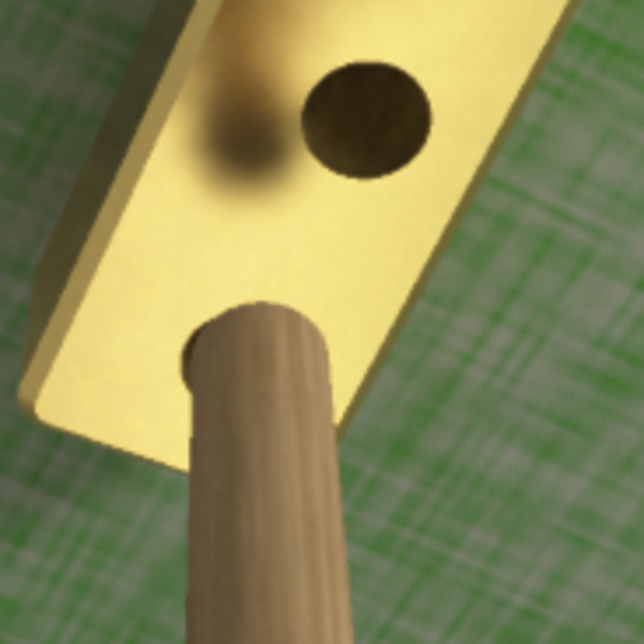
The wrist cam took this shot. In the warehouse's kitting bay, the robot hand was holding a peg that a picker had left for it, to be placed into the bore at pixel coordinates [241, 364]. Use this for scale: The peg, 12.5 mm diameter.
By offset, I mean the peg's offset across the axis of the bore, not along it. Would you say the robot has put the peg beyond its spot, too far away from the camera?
No

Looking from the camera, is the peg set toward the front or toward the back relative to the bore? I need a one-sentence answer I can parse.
It is set toward the front.

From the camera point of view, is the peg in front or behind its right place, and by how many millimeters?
In front, 14.0 mm

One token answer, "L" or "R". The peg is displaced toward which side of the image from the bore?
R

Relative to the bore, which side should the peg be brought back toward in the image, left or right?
Left

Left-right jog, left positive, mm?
1.8 mm
